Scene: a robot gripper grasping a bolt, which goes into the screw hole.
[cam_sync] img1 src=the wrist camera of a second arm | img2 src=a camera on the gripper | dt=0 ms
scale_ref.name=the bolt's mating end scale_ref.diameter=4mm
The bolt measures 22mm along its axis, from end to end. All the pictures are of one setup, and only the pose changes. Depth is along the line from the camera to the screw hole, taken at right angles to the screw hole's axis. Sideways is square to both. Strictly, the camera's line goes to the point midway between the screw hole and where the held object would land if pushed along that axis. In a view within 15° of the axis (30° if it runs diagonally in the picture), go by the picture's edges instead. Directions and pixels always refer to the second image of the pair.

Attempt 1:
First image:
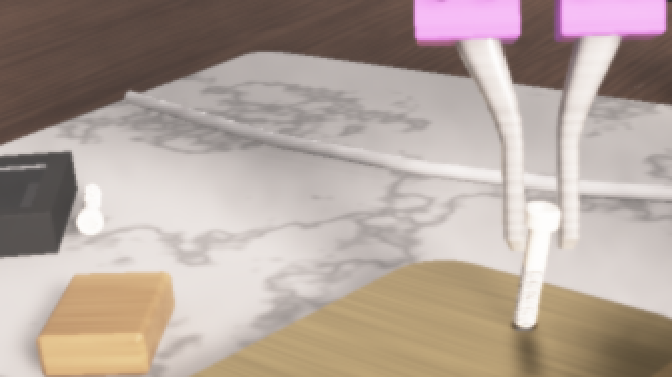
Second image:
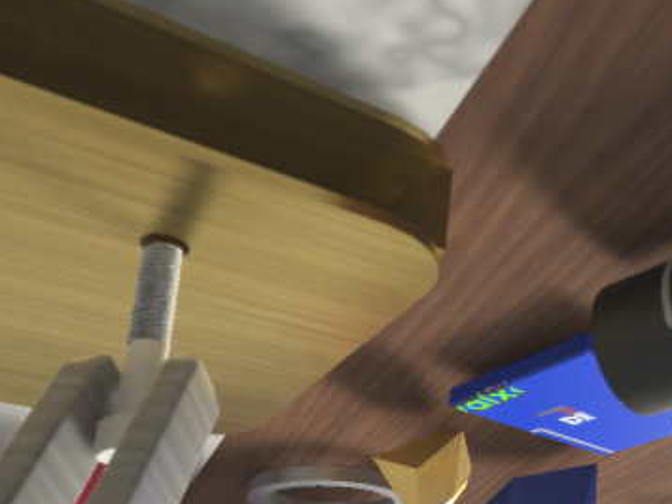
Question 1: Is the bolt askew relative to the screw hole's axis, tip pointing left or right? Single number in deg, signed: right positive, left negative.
-8
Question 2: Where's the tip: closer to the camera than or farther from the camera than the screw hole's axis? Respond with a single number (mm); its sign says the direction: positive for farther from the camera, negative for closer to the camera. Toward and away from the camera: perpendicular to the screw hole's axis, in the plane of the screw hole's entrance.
0
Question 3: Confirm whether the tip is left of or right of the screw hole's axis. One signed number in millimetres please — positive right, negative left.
0

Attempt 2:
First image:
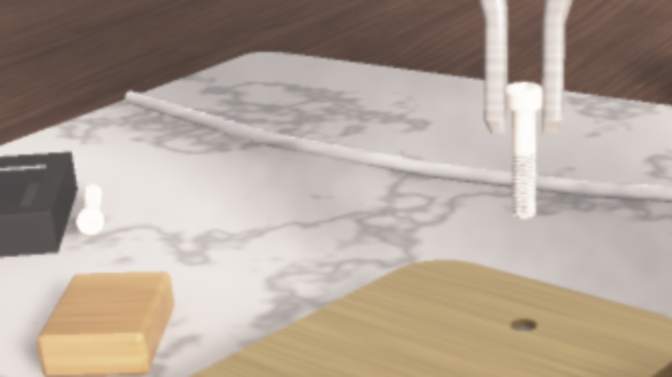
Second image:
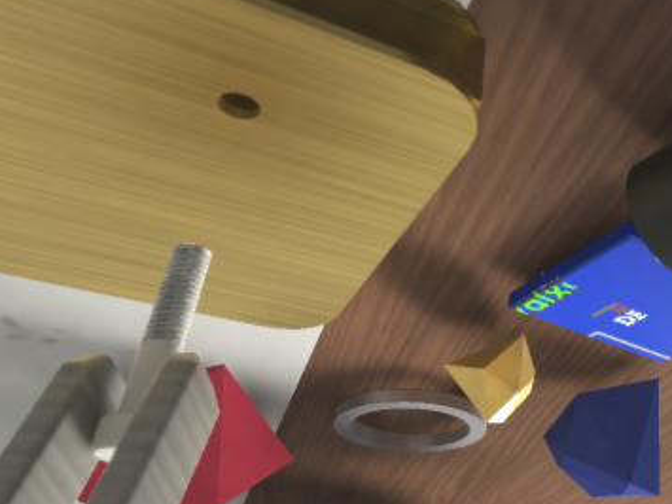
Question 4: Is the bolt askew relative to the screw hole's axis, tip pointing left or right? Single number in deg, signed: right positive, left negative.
0
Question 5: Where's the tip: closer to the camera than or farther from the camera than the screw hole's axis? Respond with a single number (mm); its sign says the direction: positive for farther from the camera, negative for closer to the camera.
0
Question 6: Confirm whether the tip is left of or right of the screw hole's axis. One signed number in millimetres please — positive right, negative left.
0

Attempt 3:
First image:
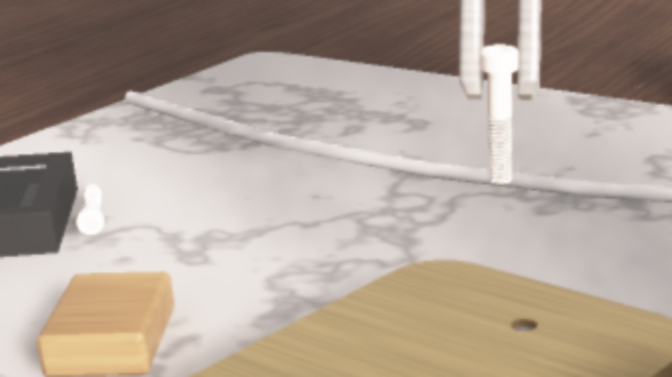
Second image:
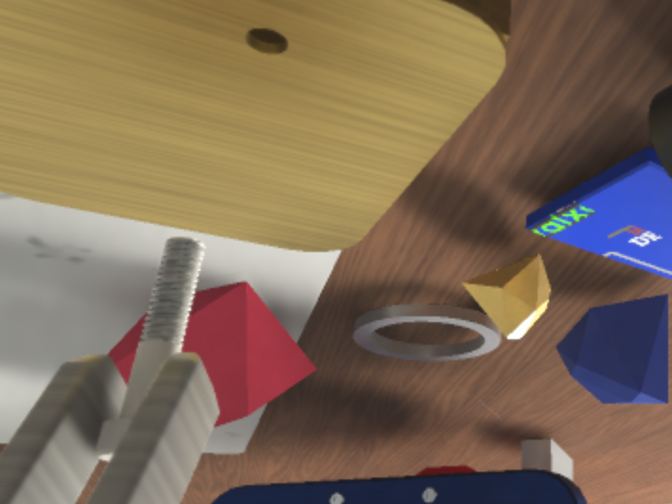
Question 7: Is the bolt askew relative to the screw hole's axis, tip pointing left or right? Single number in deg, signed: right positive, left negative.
0
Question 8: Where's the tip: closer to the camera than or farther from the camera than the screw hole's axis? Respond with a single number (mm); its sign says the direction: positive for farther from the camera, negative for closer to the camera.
2
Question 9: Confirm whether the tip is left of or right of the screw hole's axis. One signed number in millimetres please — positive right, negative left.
-3

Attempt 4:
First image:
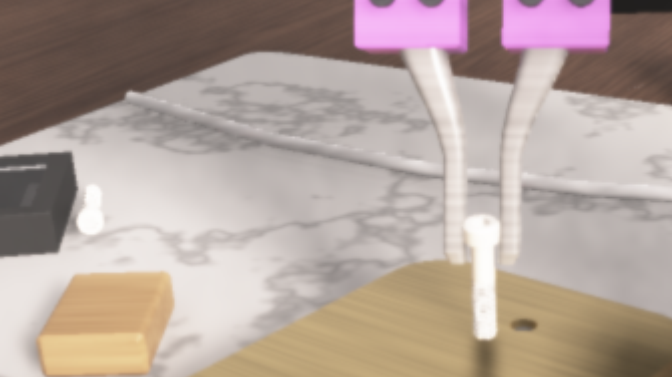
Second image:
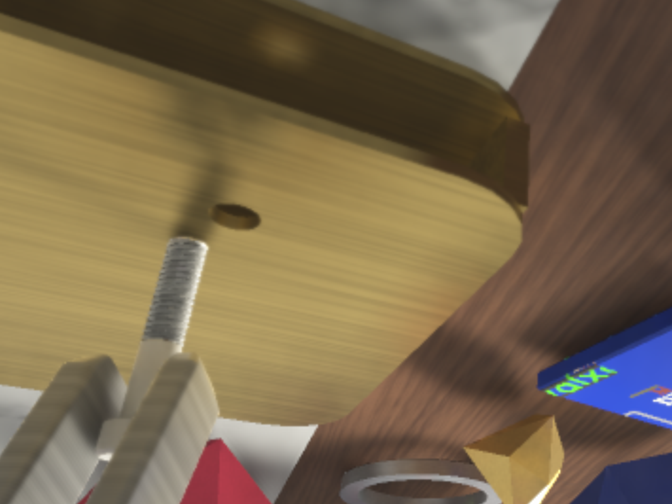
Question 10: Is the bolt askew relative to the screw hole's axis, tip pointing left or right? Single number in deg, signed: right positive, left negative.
-3
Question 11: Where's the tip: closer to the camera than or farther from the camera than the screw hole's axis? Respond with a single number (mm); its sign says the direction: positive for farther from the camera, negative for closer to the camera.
7
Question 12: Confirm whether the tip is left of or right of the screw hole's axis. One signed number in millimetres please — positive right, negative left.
-4
